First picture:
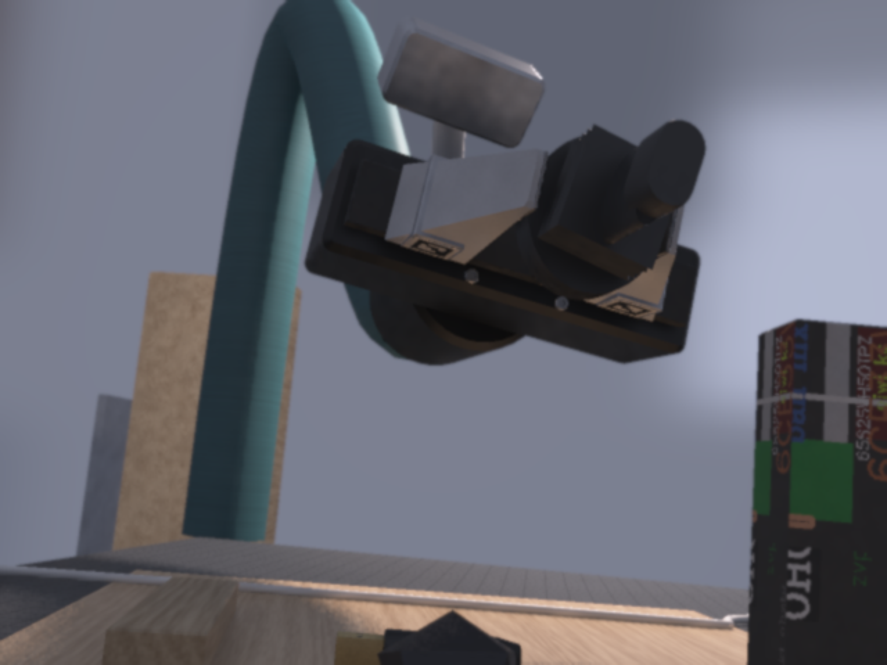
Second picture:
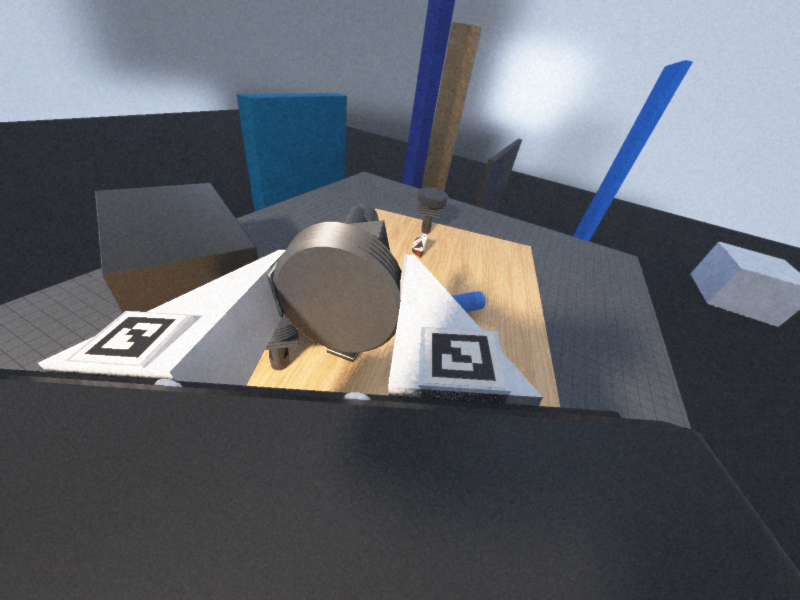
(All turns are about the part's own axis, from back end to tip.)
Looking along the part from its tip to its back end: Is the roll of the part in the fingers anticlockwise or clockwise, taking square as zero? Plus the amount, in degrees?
clockwise, 8 degrees
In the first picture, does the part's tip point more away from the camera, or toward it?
toward
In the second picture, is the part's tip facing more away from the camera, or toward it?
away
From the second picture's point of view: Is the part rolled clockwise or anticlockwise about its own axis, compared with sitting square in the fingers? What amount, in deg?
anticlockwise, 8 degrees
